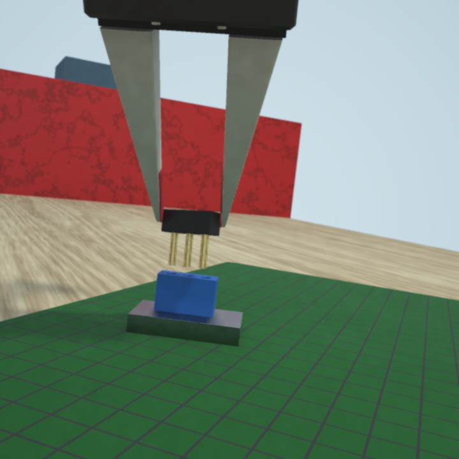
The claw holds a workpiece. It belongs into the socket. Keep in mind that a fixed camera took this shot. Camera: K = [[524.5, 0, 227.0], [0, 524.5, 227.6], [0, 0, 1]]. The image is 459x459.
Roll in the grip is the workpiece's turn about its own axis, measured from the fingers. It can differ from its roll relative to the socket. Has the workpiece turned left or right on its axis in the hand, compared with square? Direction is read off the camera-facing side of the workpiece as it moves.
left

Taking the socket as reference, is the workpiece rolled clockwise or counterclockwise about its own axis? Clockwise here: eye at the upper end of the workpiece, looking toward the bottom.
clockwise

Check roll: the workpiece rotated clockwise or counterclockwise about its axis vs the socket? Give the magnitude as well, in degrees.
clockwise, 26 degrees

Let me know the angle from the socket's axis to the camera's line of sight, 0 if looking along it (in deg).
80 degrees

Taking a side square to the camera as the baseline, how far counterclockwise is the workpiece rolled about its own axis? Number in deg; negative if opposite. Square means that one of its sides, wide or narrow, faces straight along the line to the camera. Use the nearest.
-33

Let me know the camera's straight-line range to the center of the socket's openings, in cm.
36.4 cm

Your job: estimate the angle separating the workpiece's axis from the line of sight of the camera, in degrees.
89 degrees

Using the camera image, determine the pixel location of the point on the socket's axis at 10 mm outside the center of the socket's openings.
[190, 260]

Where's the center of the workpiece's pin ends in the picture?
[186, 266]

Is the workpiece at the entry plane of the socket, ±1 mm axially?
no

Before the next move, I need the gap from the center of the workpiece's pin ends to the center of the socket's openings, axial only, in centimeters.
0.88 cm

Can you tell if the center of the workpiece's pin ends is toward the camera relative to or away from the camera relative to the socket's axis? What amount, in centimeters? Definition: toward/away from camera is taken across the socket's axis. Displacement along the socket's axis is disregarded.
Unclear from this view: somewhere between 2.50 cm toward and 0.90 cm toward. A closer look or another angle would help.

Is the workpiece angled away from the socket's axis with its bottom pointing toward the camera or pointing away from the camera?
toward

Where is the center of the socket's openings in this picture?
[188, 275]

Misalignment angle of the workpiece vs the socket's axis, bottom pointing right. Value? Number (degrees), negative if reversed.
1

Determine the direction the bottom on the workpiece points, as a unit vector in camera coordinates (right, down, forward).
[-0.09, 0.99, -0.07]
